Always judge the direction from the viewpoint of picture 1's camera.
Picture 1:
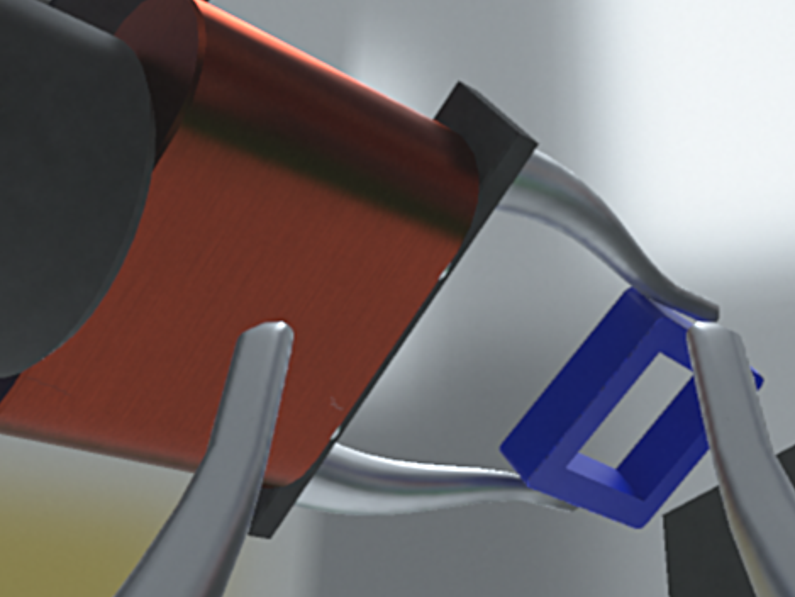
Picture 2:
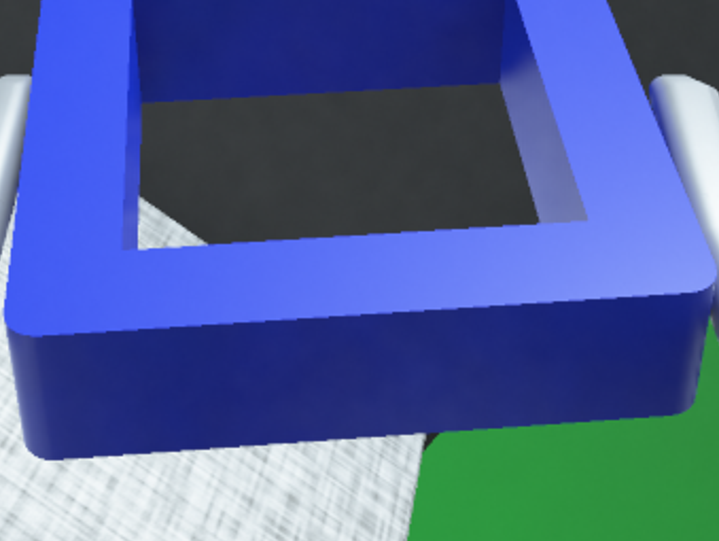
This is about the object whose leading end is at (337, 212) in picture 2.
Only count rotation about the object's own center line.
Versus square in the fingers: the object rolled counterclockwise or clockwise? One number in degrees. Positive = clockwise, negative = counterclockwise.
5

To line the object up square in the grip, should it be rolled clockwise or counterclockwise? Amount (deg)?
Counterclockwise, 5°
